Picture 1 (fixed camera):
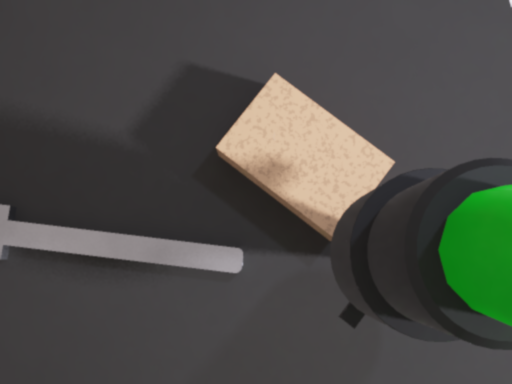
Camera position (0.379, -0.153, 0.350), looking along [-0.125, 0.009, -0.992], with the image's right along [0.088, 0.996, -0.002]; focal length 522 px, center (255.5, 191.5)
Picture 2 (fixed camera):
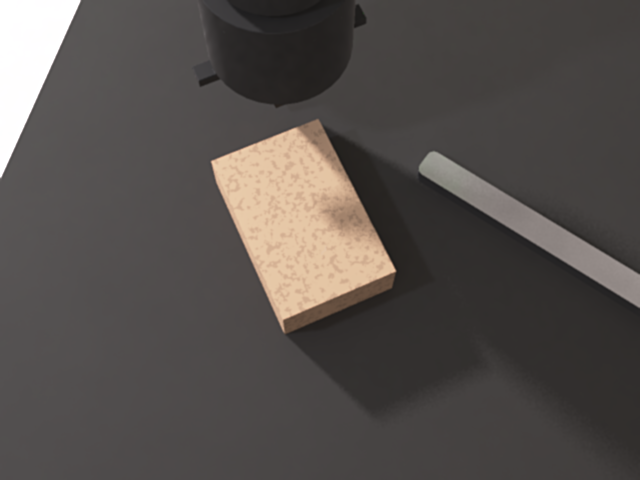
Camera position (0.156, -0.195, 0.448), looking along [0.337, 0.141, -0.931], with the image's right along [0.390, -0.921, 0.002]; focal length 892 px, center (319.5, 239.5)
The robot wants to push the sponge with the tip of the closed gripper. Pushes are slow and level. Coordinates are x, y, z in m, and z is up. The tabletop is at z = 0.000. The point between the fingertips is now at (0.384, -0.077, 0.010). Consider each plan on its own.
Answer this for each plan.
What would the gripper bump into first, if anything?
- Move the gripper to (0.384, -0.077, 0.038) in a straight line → Nothing
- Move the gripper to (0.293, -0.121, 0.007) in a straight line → The sponge
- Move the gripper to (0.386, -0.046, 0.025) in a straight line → Nothing
